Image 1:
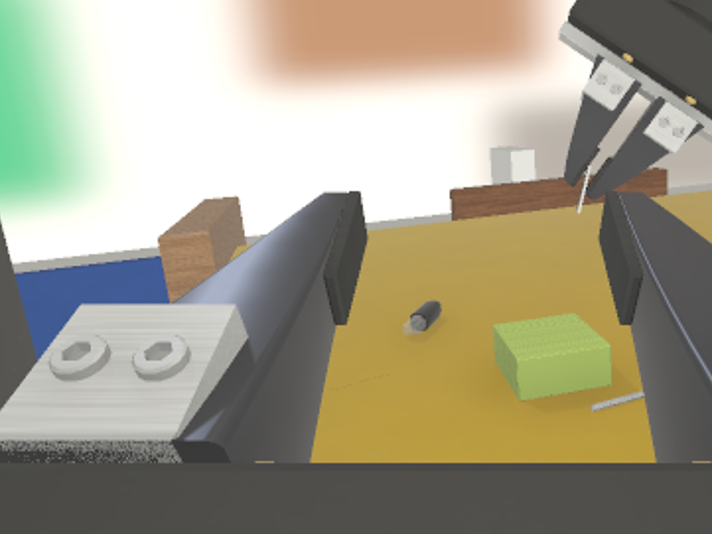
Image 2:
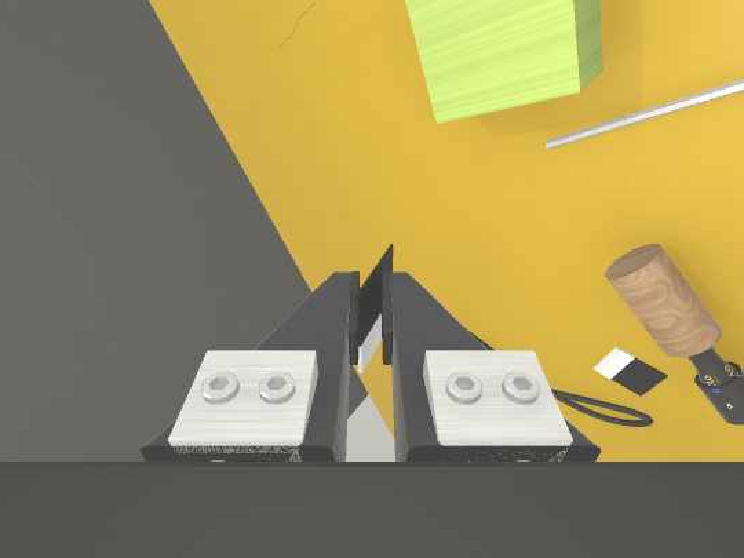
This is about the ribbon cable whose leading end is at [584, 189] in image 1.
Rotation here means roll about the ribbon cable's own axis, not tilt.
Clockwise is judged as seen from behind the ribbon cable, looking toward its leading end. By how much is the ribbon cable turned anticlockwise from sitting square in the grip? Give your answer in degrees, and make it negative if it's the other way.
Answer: -22
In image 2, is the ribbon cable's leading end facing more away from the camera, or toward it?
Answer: Away
